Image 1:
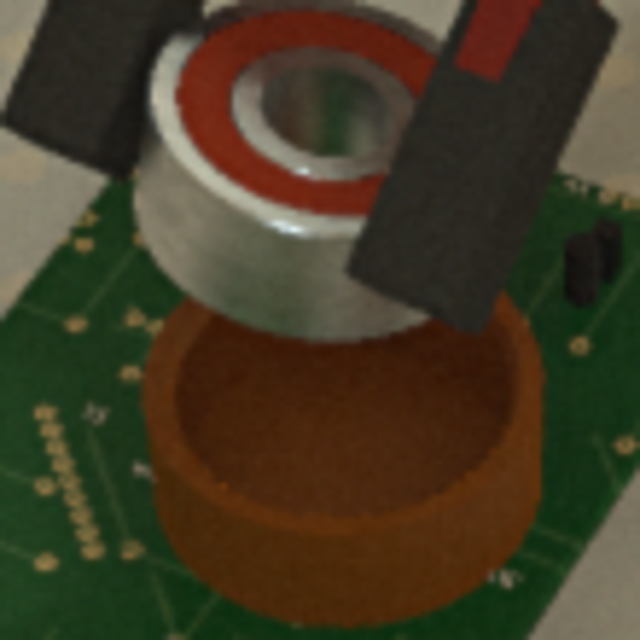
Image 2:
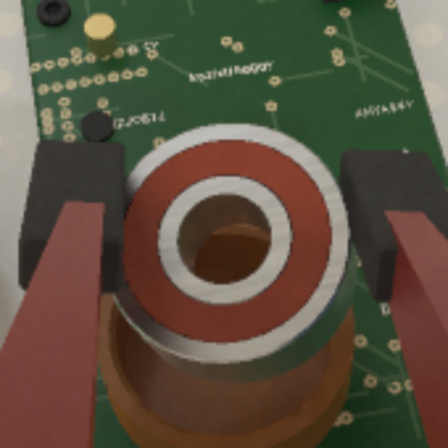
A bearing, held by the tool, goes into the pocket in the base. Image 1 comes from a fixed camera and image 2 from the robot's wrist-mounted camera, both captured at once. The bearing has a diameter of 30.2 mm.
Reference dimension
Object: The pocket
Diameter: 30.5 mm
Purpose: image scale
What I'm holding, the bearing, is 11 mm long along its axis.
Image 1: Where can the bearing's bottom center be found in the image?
x=307, y=216
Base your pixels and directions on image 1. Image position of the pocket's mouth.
x=342, y=381
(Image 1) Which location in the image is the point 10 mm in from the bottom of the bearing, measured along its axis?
x=324, y=125
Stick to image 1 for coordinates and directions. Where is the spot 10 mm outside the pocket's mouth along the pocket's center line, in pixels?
x=337, y=301
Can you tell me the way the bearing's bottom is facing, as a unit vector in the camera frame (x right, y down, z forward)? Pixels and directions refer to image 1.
[-0.16, 0.54, 0.83]
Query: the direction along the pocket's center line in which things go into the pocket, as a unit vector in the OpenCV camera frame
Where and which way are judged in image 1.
[0.03, 0.52, 0.86]
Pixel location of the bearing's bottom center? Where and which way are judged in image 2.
x=238, y=266
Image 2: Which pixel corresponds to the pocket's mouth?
x=223, y=327
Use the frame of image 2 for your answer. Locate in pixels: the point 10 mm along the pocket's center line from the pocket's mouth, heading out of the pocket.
x=220, y=298
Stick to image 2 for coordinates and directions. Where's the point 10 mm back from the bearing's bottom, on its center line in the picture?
x=226, y=242
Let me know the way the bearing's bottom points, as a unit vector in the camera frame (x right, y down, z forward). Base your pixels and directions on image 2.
[0.20, 0.35, 0.91]
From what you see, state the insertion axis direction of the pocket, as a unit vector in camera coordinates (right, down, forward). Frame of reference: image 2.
[0.08, 0.49, 0.87]
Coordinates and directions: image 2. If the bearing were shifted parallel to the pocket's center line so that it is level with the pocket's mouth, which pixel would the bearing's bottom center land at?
x=242, y=325
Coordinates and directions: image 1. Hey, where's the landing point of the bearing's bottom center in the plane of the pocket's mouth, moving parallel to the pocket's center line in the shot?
x=317, y=371
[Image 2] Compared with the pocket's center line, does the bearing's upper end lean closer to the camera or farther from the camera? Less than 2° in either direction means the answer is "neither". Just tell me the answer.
Closer
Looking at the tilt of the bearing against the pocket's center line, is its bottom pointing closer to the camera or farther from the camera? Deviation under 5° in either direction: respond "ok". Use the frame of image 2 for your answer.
Farther
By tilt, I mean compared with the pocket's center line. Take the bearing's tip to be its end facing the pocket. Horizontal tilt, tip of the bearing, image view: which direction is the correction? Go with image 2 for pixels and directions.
Left
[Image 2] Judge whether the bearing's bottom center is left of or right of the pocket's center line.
Right
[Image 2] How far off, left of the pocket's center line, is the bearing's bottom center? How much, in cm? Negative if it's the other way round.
-0.26
